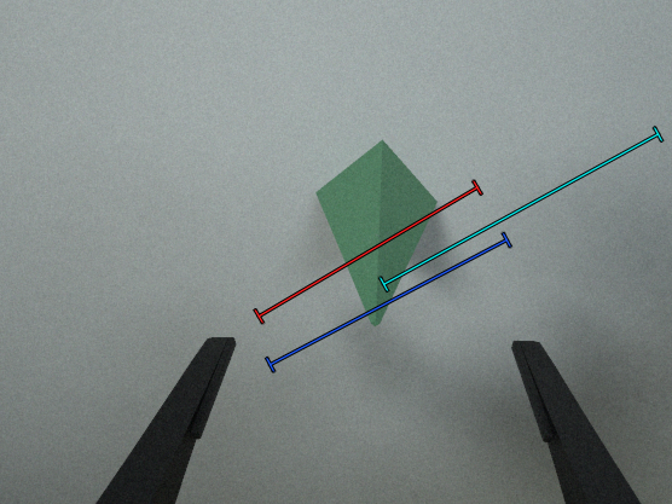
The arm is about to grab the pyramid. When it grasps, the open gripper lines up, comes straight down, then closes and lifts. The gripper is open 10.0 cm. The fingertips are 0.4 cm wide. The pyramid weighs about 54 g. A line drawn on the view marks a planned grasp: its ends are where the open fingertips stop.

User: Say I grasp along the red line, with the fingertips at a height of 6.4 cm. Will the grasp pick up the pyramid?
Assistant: No
